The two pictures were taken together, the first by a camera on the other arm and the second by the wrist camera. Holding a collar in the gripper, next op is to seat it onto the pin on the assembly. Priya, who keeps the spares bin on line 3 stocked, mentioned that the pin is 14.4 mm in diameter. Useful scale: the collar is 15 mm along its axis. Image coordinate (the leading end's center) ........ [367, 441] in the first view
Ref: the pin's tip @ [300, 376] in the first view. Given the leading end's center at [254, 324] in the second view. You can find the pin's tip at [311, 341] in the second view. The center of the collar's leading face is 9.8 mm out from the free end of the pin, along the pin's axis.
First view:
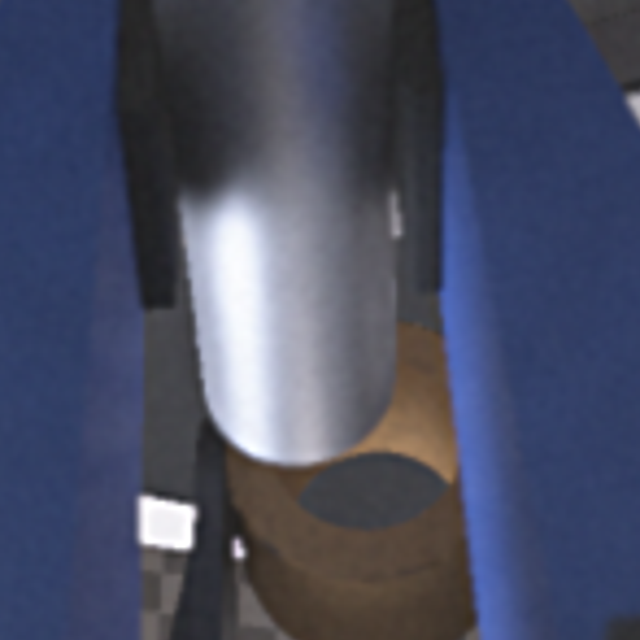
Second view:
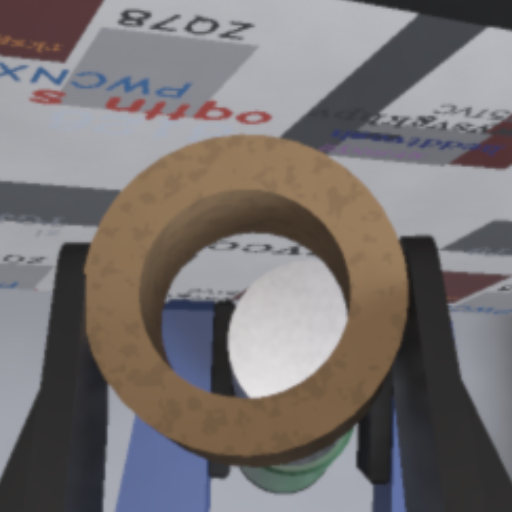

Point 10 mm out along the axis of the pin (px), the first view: [304, 444]
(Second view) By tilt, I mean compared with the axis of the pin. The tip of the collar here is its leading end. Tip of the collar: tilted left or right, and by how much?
Right by 3°
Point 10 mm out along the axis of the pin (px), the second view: [315, 324]
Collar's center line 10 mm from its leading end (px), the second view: [248, 303]
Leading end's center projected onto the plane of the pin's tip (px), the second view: [254, 341]
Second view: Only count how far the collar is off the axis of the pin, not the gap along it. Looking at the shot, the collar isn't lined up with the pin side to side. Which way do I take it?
Right
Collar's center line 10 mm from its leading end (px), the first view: [374, 503]
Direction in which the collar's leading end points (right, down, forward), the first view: [-0.07, -0.71, -0.70]
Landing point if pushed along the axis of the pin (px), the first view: [365, 374]
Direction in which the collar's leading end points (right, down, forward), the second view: [0.02, 0.13, 0.99]
